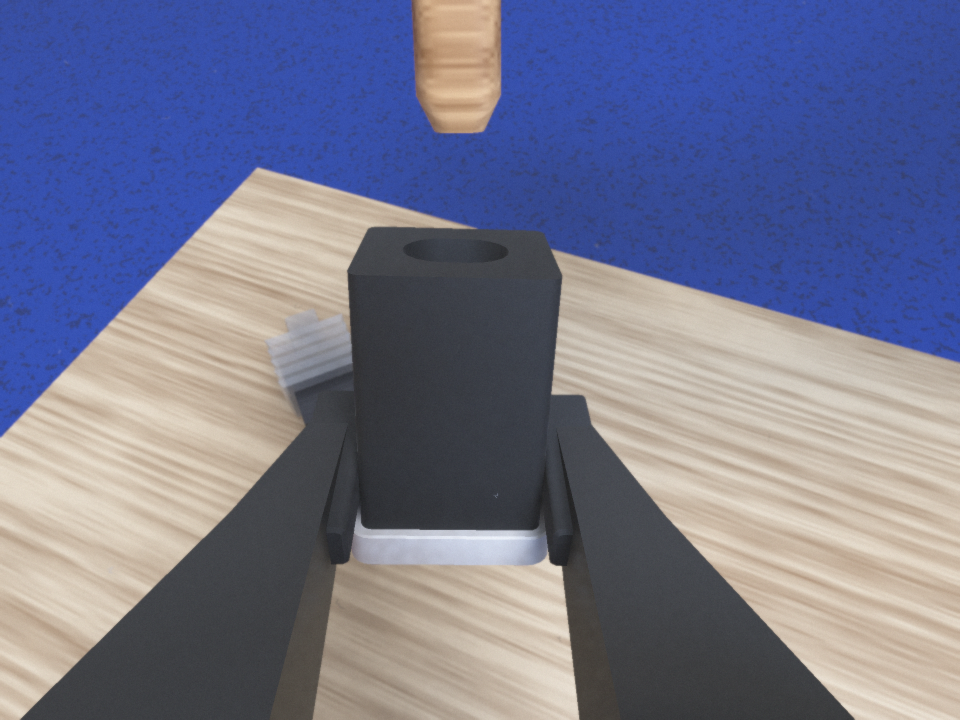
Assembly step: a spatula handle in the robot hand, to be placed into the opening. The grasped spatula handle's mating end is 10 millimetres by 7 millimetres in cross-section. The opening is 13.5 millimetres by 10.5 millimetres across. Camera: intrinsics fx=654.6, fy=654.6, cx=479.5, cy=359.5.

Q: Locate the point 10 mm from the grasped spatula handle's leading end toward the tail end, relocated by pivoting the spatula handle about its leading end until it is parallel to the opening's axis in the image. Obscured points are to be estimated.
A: (461, 38)

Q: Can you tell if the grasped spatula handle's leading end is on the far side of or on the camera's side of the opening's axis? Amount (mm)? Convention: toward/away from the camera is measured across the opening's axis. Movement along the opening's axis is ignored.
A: Far side, 2 mm

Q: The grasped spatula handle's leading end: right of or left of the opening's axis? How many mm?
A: 0 mm

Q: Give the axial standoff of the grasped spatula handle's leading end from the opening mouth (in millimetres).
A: 14 mm

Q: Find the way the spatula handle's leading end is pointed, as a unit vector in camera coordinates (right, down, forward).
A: [0.01, 0.90, 0.43]

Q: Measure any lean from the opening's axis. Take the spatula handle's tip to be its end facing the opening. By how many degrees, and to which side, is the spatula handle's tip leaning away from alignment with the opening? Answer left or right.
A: 2.6 degrees, right

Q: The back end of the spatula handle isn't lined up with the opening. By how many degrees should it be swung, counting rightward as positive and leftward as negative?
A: +2.6°

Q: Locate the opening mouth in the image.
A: (456, 250)

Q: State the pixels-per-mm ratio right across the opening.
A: 7.9

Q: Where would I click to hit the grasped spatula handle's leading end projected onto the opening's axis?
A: (458, 132)

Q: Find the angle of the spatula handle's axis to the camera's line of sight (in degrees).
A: 83.6°

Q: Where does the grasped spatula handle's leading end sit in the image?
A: (459, 130)

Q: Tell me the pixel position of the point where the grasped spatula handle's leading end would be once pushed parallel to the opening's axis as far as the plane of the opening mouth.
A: (457, 245)

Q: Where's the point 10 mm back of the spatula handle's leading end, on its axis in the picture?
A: (457, 38)
